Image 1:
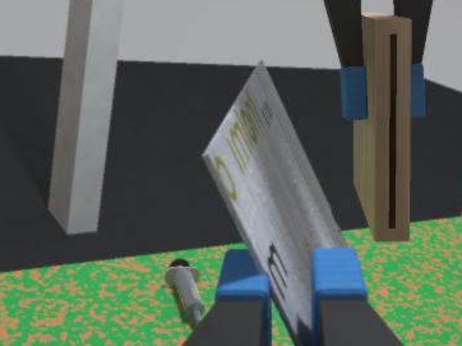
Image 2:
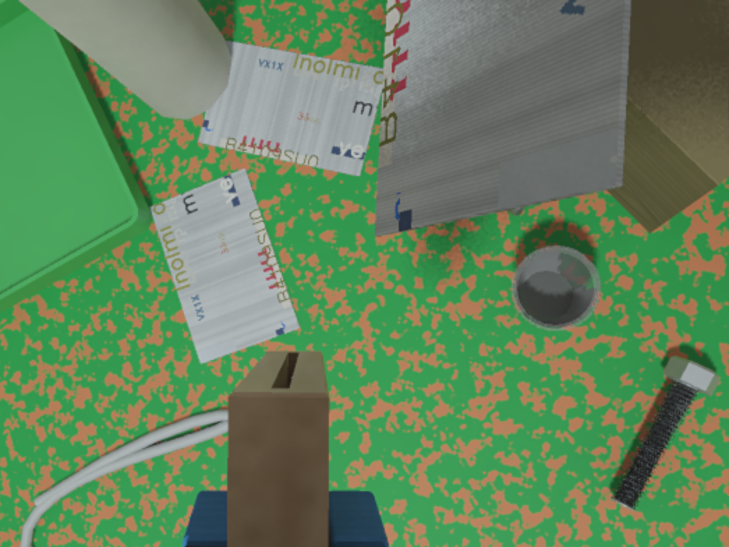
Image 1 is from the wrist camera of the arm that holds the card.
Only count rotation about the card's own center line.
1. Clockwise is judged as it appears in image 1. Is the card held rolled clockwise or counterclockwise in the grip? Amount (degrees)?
Counterclockwise, 24 deg
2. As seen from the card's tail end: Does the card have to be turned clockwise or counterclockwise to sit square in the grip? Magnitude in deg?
Clockwise, 24 deg
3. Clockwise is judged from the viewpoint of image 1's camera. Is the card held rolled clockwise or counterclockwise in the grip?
Counterclockwise
